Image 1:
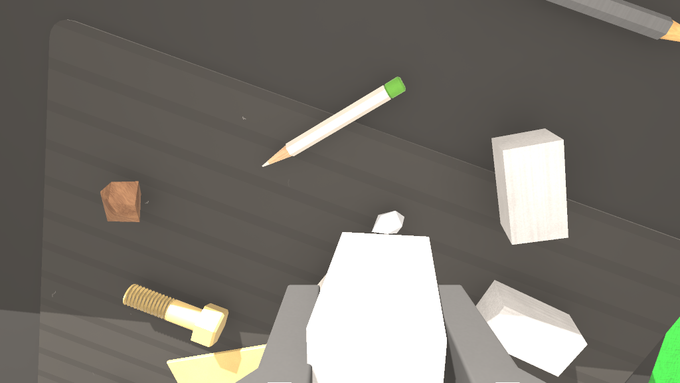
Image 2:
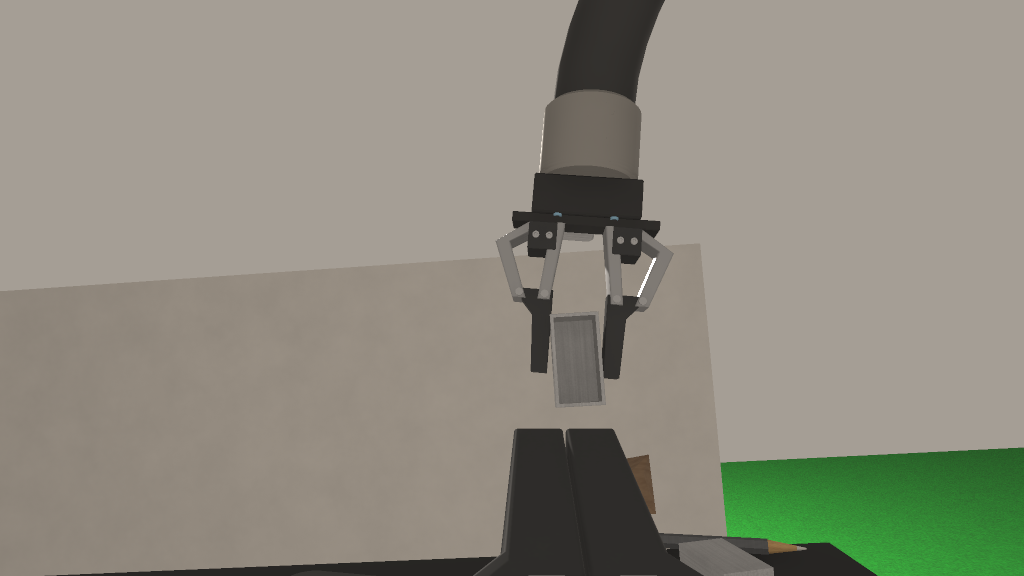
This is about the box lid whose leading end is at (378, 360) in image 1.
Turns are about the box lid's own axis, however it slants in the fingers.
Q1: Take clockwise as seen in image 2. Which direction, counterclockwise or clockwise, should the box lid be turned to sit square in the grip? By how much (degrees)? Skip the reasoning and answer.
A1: Clockwise, 8 degrees
